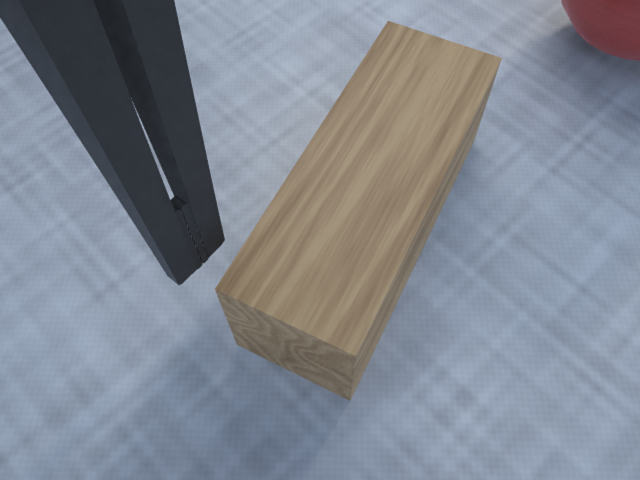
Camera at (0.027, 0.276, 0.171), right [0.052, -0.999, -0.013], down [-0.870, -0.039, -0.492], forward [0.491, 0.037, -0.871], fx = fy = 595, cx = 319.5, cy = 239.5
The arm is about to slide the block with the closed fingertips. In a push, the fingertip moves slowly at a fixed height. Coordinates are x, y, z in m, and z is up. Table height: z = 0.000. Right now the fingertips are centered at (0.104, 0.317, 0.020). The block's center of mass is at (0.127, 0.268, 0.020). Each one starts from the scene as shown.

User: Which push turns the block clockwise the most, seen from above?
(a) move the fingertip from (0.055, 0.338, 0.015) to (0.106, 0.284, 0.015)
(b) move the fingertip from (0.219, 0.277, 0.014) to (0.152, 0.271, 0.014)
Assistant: (b)

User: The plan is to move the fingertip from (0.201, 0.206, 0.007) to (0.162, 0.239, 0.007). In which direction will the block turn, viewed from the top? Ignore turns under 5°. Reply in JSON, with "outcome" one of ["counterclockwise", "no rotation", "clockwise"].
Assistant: {"outcome": "no rotation"}

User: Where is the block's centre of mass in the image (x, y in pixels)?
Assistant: (370, 200)

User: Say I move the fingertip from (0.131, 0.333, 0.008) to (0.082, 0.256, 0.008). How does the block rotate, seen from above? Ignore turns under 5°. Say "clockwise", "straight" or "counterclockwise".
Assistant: counterclockwise

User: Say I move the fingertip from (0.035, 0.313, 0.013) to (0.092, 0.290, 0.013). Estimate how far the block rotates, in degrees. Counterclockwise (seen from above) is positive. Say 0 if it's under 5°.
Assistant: 0

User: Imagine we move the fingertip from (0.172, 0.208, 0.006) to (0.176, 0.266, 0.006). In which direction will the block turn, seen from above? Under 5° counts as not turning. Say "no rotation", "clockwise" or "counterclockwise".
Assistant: counterclockwise

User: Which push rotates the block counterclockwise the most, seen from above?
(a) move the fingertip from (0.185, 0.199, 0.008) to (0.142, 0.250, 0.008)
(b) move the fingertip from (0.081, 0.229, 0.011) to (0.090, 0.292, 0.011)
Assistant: (a)

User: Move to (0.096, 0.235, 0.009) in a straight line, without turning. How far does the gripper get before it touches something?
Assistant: About 0.013 m

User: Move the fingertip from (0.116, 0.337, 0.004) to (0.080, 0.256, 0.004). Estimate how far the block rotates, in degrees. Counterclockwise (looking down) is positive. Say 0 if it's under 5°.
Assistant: 46

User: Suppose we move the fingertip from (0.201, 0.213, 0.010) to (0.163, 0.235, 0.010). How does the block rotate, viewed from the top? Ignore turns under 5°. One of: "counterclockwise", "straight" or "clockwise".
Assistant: straight

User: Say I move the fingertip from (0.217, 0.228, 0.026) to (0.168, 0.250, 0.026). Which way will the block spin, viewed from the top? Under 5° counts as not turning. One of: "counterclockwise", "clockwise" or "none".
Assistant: none
